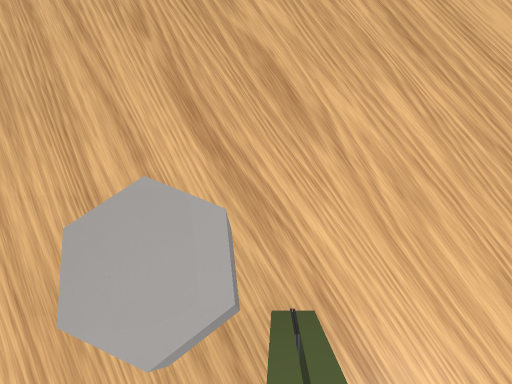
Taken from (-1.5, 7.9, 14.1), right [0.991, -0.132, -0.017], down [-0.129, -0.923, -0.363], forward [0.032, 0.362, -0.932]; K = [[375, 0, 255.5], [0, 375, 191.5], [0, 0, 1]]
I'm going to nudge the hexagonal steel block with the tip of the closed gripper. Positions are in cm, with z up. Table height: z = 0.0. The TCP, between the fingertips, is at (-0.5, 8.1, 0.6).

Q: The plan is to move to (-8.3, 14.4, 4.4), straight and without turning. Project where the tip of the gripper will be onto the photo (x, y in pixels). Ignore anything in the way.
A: (8, 137)

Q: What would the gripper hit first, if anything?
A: The hexagonal steel block
